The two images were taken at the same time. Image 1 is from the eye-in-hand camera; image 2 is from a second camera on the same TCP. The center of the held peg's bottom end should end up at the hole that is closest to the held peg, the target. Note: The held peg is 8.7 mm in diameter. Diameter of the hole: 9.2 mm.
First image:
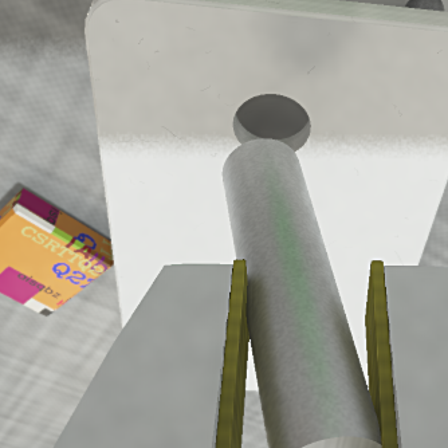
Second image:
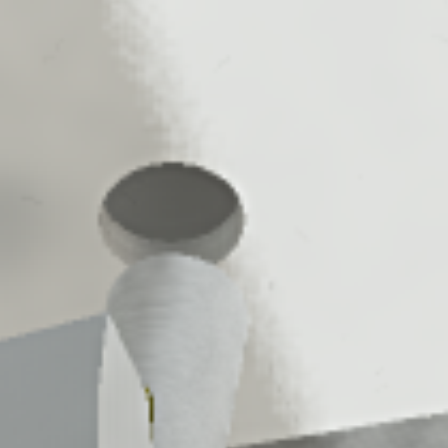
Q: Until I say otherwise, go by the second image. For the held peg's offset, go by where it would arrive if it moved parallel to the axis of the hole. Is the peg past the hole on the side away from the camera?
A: Yes

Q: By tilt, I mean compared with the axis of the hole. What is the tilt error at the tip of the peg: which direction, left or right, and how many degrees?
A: Right, 8°

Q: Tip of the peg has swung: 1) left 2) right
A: 2

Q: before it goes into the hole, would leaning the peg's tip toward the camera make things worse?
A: no
